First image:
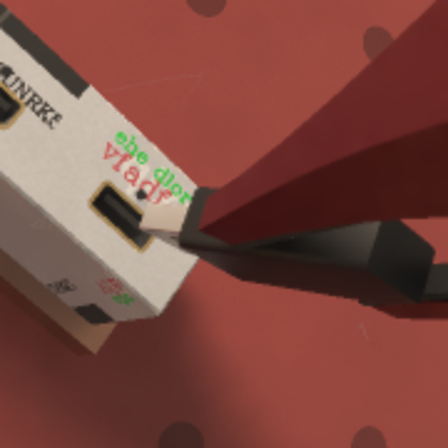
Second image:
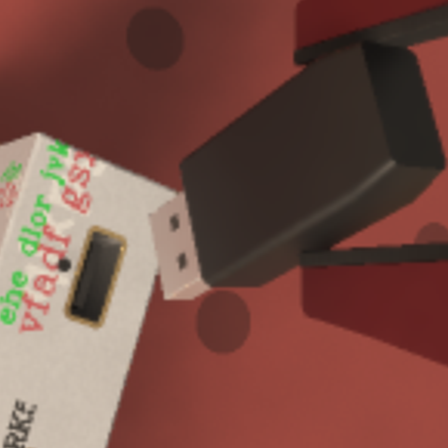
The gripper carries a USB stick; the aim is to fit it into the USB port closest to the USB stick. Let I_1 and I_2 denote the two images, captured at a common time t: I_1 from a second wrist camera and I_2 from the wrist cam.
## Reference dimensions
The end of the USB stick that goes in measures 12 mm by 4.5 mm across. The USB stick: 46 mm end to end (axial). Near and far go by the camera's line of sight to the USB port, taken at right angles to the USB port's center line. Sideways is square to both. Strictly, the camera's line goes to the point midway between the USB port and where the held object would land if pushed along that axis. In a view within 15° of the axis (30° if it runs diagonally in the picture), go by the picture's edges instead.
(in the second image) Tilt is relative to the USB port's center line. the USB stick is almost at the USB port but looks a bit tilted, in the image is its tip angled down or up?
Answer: its tip is angled down.

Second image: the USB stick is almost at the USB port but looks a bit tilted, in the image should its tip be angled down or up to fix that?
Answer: its tip should be angled up.

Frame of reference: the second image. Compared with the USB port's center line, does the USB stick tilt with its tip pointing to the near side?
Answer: yes

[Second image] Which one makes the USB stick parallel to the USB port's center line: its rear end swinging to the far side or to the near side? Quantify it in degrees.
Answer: 7° to the near side

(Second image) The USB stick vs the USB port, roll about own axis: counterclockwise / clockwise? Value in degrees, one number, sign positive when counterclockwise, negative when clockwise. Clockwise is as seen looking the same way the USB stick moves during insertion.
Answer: 20

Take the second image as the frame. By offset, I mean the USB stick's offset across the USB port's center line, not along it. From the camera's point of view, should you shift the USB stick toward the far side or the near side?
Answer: The near side

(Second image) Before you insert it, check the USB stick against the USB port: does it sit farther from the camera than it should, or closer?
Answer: Farther
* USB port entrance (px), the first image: (124, 216)
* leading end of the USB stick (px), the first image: (167, 228)
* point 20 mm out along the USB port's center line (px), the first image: (175, 197)
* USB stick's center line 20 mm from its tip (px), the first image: (257, 239)
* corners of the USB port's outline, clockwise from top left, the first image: (106, 183), (156, 229), (141, 249), (90, 204)
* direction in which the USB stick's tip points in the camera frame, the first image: [-0.74, -0.20, 0.64]
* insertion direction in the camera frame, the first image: [-0.55, -0.01, 0.84]
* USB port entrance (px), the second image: (95, 277)
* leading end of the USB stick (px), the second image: (169, 257)
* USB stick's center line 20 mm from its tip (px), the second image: (257, 199)
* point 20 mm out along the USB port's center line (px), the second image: (160, 274)
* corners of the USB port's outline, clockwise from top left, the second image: (93, 229), (123, 241), (98, 324), (67, 313)
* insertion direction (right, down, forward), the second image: [-0.55, -0.01, 0.84]
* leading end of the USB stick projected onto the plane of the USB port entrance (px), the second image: (119, 261)
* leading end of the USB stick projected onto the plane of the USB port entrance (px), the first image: (128, 241)

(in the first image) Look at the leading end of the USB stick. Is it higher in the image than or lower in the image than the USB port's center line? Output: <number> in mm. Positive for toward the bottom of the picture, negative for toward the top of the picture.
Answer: 4
